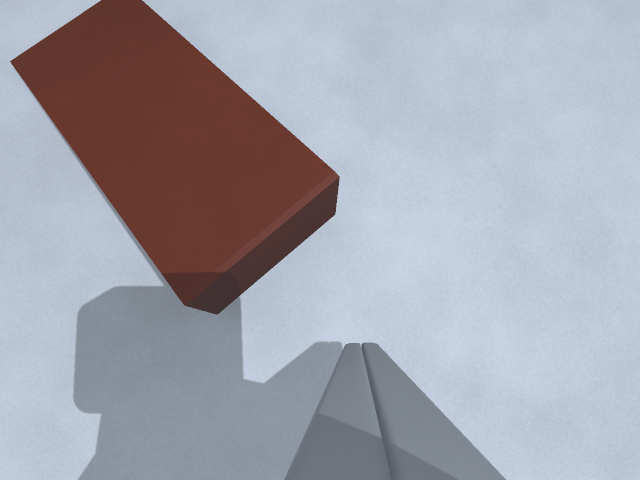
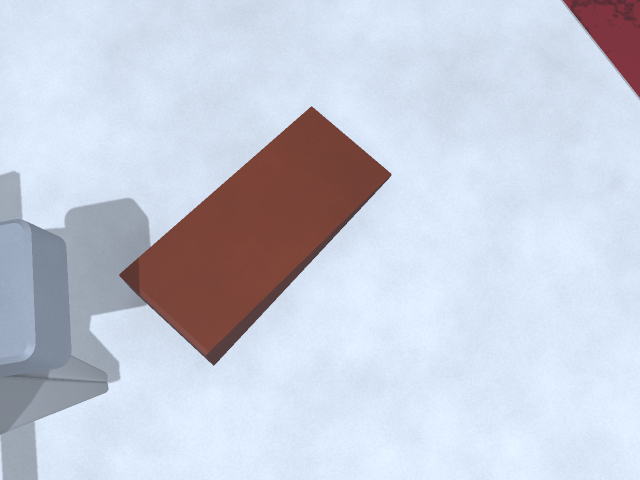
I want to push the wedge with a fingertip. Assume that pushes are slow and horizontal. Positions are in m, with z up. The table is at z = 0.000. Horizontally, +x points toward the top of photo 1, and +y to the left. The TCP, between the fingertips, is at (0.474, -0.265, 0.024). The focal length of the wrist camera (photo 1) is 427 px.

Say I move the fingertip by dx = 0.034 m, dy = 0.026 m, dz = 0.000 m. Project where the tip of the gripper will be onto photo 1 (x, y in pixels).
(261, 216)

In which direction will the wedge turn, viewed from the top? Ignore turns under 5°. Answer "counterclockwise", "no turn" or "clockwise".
no turn

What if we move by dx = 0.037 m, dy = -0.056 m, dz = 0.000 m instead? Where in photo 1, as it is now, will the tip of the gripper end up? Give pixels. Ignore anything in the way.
(566, 207)

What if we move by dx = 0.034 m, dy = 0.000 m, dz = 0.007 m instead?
(360, 210)

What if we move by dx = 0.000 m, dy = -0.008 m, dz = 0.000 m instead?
(392, 349)

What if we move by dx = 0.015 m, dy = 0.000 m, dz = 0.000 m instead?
(359, 288)
